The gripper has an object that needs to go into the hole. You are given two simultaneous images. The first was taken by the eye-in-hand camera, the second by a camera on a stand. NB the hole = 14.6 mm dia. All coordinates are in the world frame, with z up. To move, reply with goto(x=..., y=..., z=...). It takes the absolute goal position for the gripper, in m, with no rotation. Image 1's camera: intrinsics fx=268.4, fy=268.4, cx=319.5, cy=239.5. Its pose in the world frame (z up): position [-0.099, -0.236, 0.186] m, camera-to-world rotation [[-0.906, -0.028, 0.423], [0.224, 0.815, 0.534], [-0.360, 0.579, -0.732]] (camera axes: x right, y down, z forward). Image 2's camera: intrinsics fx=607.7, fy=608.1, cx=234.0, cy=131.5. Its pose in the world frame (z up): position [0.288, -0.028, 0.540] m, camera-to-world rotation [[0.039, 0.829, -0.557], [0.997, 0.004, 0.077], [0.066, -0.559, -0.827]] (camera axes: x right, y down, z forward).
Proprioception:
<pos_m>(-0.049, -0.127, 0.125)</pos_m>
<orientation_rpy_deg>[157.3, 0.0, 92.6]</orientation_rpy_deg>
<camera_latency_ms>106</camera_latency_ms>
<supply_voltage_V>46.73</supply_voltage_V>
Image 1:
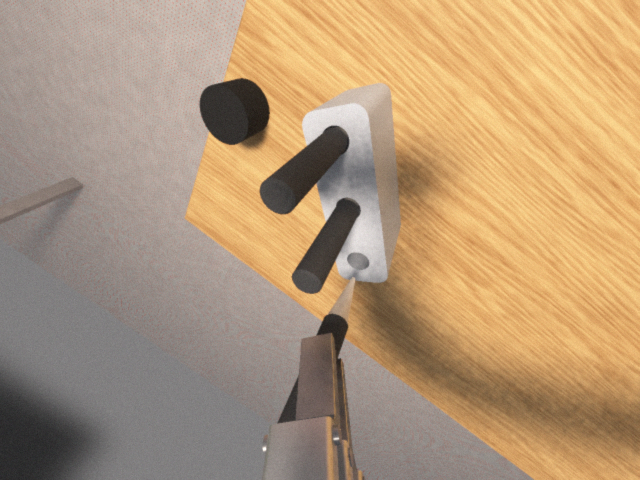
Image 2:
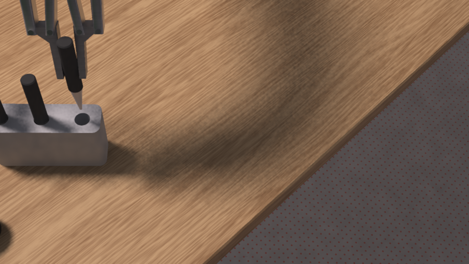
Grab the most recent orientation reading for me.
[157.3, 0.0, 92.6]

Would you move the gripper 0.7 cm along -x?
goto(x=-0.056, y=-0.127, z=0.125)

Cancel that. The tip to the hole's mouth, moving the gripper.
goto(x=-0.048, y=-0.128, z=0.110)
